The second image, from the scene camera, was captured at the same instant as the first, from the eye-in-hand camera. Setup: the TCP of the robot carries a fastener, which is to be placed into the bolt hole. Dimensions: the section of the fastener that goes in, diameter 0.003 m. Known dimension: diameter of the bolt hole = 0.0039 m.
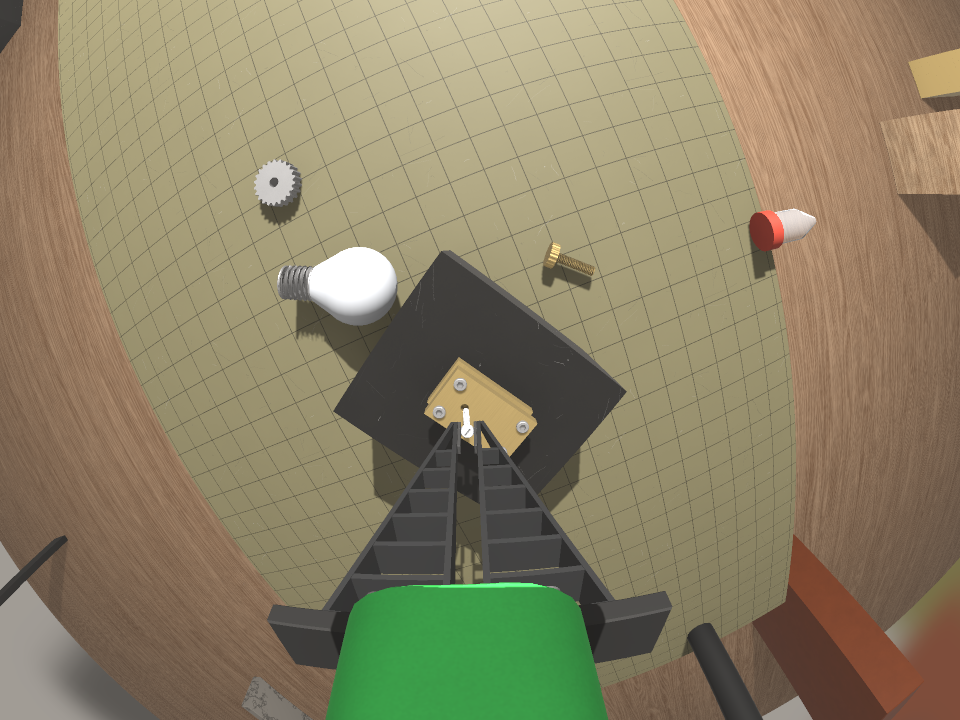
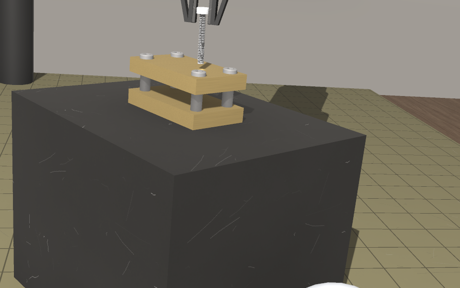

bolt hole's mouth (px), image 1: x=464, y=408
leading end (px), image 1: x=465, y=410
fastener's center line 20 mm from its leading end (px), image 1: x=467, y=428
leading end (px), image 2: x=200, y=63
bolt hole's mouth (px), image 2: x=201, y=69
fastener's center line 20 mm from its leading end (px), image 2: x=202, y=18
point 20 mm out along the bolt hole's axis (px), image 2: x=204, y=24
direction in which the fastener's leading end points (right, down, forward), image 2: [-0.06, 0.96, 0.28]
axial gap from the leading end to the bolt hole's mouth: 3 mm
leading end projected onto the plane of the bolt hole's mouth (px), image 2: x=200, y=69
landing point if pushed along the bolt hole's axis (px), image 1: x=465, y=408

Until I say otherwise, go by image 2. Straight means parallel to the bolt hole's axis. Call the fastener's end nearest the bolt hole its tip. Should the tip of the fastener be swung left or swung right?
It should be swung left.

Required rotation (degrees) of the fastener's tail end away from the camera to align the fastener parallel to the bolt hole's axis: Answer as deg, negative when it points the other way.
-1.3
